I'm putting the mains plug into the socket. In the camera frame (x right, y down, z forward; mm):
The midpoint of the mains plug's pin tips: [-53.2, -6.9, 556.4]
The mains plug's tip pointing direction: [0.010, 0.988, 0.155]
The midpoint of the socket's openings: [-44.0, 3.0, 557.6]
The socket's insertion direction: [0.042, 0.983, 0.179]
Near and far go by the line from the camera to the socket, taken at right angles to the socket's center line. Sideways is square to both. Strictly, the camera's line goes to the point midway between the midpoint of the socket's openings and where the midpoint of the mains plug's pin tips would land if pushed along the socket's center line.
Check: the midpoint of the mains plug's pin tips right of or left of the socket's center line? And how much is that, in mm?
Left, 8.7 mm

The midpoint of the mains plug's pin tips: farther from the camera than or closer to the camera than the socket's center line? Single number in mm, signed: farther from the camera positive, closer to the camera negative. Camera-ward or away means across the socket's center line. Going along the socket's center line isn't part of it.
1.5

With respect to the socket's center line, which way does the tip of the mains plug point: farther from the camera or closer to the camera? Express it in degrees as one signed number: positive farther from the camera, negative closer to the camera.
-1

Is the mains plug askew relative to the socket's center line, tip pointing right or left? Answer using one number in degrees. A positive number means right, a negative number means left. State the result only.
-2
